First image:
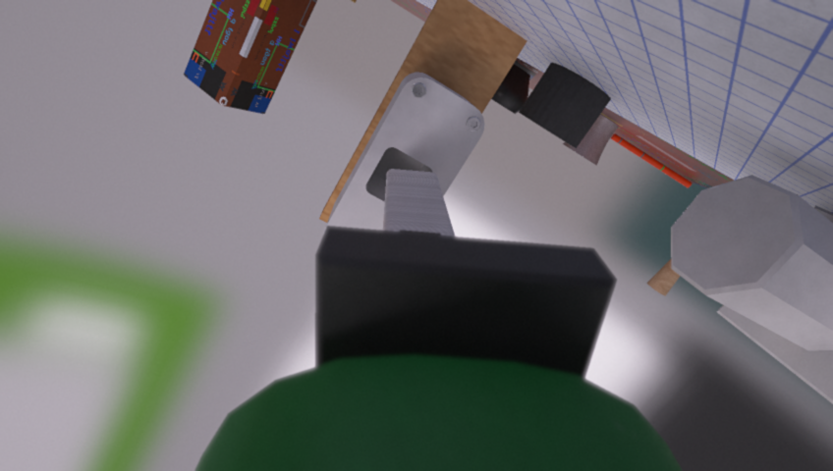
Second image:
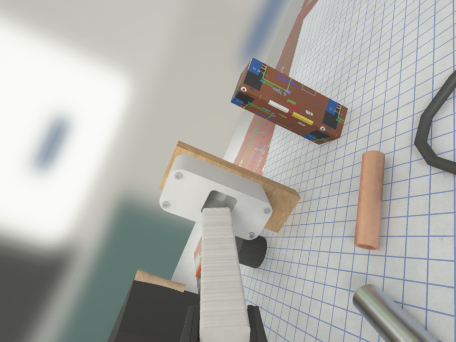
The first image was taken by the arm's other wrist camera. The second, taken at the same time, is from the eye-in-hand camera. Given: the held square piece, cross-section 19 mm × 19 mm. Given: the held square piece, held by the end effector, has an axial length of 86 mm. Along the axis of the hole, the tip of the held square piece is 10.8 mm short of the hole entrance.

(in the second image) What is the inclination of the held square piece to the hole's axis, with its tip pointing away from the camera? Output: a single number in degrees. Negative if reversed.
0

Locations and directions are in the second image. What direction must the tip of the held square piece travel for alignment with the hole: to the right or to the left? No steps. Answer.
Right

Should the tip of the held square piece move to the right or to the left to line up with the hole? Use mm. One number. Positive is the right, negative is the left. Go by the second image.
2

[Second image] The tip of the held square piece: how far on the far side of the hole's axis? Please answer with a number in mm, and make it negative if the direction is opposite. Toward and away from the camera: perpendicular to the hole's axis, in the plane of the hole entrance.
4

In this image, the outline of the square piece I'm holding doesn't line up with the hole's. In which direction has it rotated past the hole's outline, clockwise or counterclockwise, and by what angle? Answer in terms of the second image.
Counterclockwise, 25°.
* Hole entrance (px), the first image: (399,180)
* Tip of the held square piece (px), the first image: (410,194)
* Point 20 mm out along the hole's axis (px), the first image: (399,195)
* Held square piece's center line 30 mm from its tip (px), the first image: (412,222)
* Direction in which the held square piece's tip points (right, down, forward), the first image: [-0.04, -0.38, 0.92]
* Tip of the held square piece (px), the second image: (216,219)
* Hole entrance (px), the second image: (218,206)
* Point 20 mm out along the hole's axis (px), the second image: (220,221)
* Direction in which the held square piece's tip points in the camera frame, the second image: [-0.06, -0.39, 0.92]
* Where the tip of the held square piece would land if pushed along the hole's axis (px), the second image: (216,211)
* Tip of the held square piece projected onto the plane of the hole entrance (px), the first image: (409,186)
